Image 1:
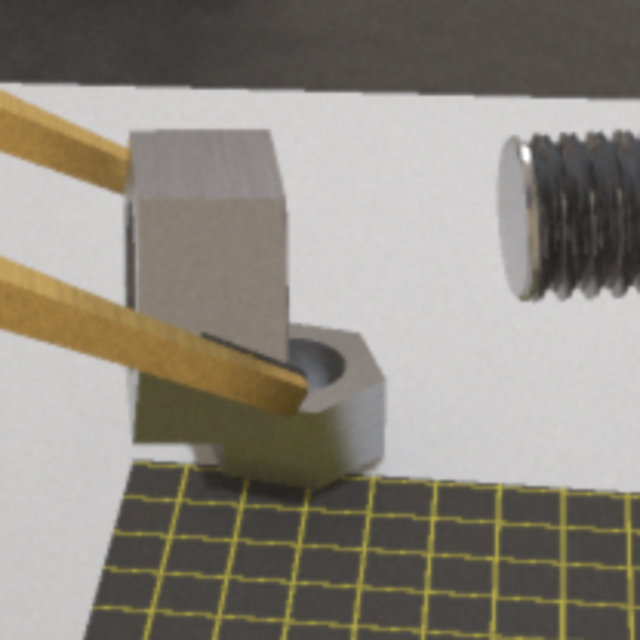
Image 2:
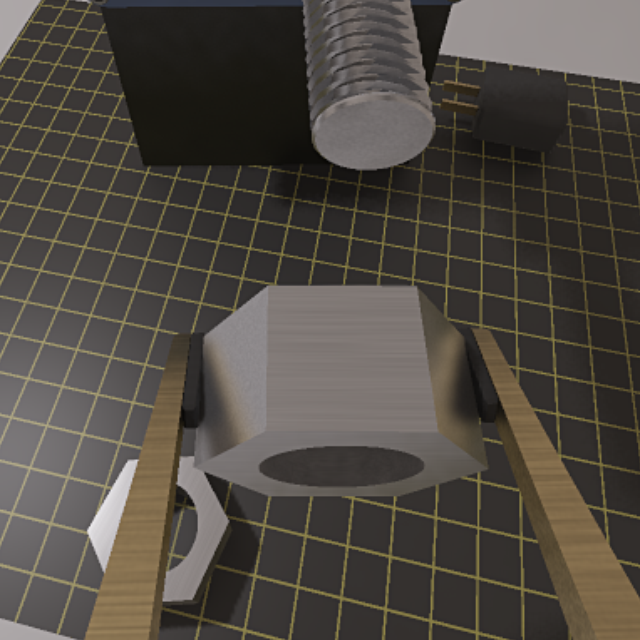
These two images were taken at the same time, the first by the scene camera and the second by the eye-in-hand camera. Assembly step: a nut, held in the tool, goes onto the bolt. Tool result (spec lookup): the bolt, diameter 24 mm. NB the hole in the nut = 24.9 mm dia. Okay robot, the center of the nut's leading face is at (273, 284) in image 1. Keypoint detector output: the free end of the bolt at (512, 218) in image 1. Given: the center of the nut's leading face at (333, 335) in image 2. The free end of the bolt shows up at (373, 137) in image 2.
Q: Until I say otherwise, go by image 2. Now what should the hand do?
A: Tilt the nut's tail end 2 degrees farther from the camera, pivoting on its leading end. Move the nut 10 mm right and 12 mm closer to the camera. Then slide it straight on.
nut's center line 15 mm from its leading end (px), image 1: (168, 285)
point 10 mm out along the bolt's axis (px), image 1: (440, 221)
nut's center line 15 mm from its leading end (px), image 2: (338, 429)
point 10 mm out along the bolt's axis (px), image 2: (379, 182)
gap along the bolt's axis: 32 mm
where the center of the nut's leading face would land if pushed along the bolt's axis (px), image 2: (323, 176)
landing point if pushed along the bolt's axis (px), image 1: (497, 274)
